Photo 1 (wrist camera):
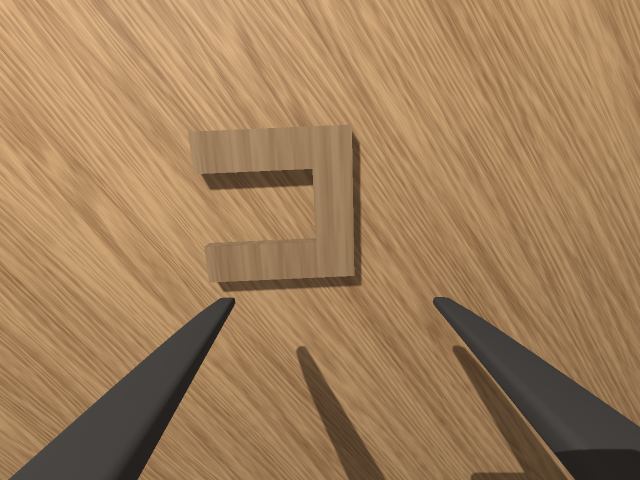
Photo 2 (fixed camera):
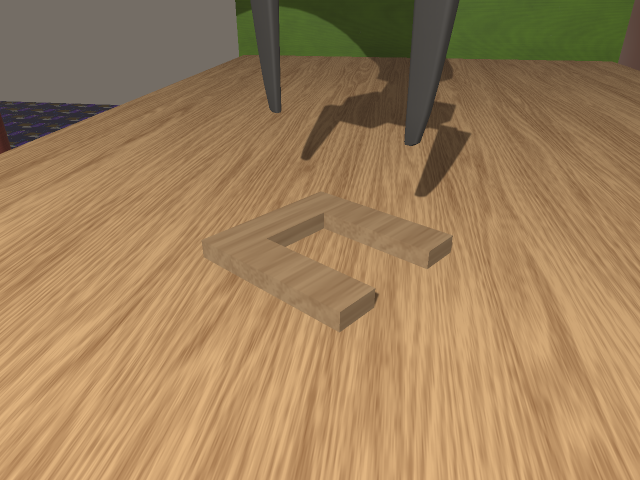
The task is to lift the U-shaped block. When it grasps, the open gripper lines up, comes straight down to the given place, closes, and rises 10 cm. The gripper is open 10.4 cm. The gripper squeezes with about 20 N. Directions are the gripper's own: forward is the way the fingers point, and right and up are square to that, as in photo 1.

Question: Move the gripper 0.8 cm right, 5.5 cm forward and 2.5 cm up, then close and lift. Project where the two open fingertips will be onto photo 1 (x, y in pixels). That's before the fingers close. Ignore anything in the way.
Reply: (264, 232) and (417, 232)

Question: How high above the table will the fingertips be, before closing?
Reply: 0.4 cm

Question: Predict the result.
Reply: It's held firmly, and lifts cleanly.
